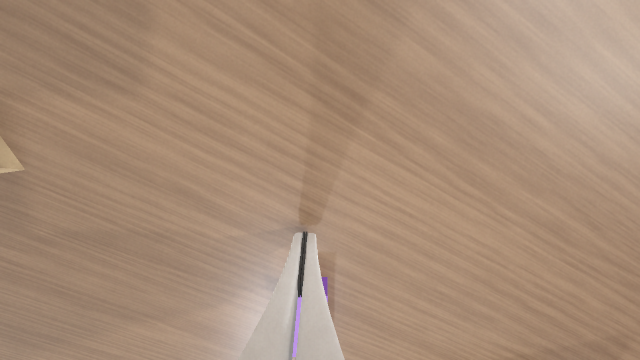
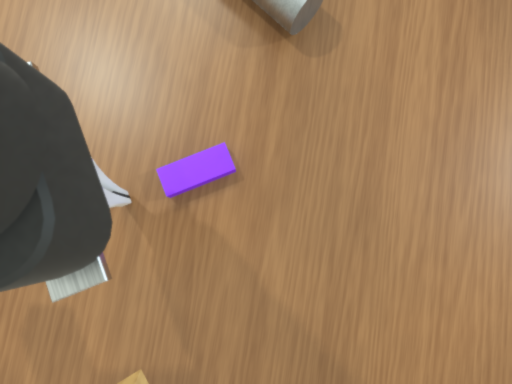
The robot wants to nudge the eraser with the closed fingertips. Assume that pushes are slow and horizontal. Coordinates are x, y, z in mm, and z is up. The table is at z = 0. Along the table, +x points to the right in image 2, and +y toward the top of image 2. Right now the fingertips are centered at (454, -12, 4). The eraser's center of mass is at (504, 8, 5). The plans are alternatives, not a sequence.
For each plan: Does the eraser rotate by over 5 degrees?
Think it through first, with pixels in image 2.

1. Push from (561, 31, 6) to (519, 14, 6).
Center of mass: (197, 170)
Path: (277, 138) to (217, 162)
The line of the push goes through the center of mass.
That leaves almost no lever to turn it.
Answer: No.

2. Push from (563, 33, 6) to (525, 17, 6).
Center of mass: (197, 170)
Path: (281, 136) to (226, 158)
The line of the push goes through the center of mass.
That leaves almost no lever to turn it.
Answer: No.

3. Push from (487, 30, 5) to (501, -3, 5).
Center of mass: (197, 170)
Path: (173, 140) to (191, 185)
Looking along the push, its line passes 7 mm right of the center of mass.
Pushing on the right turns it counterclockwise.
Answer: Yes.
